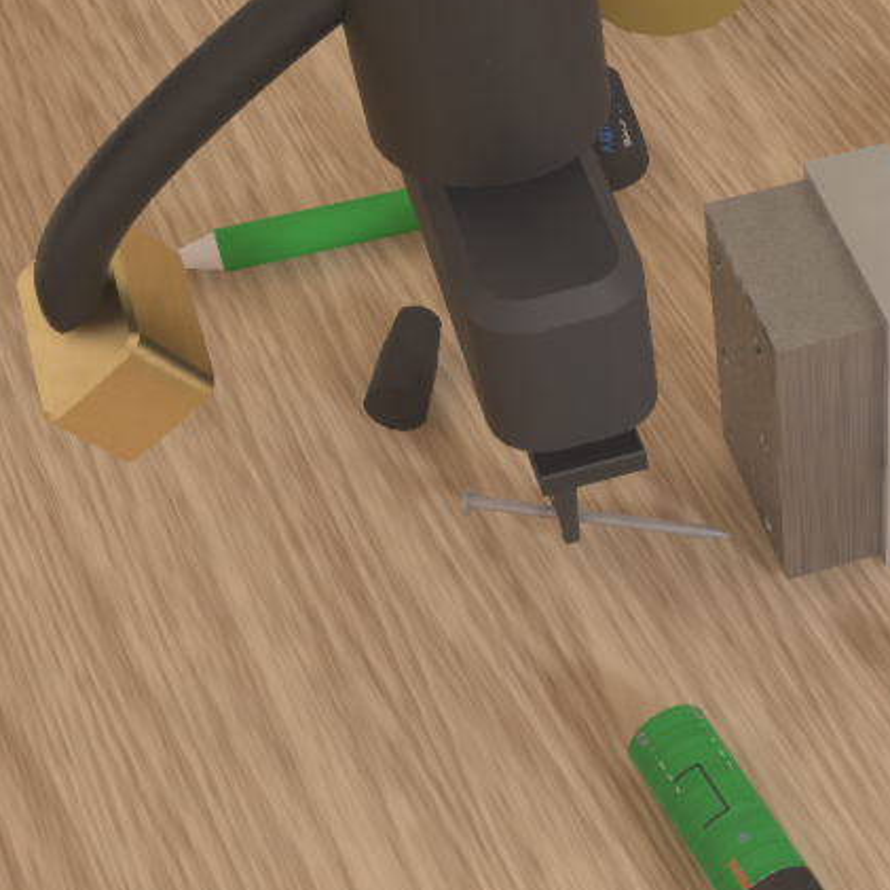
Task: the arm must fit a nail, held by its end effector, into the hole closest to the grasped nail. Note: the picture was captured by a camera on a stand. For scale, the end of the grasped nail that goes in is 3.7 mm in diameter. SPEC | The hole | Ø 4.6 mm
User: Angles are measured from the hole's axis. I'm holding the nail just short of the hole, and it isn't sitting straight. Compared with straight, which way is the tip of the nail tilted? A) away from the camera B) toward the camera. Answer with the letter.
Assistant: B

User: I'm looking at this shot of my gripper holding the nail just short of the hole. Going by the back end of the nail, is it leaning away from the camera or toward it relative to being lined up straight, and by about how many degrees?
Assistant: Away from the camera, 15°

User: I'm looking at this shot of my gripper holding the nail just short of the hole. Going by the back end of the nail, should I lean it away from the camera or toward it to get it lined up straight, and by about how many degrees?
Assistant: Toward the camera, 15°

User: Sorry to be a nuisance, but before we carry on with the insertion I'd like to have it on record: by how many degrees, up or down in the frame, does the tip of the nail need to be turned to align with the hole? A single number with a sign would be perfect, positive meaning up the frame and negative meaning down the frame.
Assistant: +23°

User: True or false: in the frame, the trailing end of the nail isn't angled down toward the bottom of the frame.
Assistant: True

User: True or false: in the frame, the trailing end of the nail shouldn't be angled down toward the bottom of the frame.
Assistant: False
